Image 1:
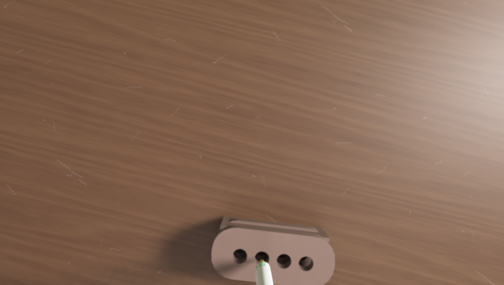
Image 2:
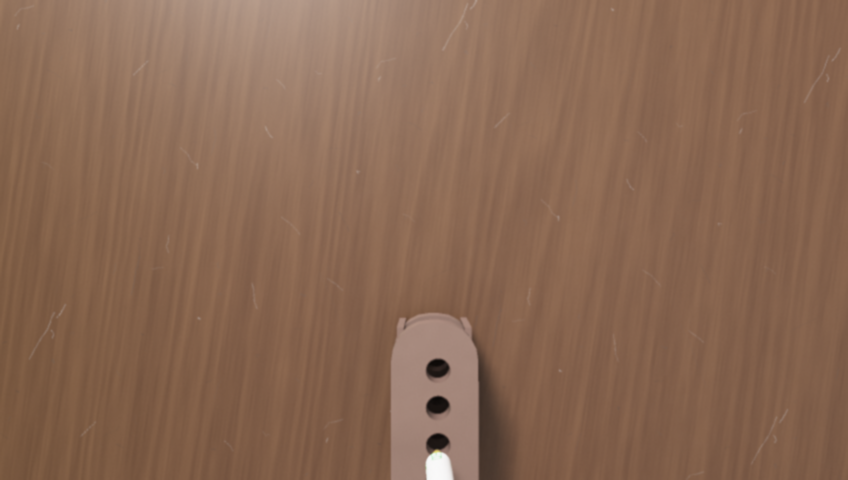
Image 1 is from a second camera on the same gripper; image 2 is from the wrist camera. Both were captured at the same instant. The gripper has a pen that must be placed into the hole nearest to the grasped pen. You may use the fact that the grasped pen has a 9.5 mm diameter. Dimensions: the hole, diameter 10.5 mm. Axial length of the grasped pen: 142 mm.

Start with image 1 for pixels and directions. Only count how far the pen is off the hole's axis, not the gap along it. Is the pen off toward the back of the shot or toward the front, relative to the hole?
Toward the front

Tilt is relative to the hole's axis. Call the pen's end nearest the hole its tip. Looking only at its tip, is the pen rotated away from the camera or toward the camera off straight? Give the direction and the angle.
Toward the camera, 2°

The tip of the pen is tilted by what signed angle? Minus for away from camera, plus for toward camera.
+2°

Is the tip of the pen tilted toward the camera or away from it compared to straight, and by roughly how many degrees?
Toward the camera, 2°
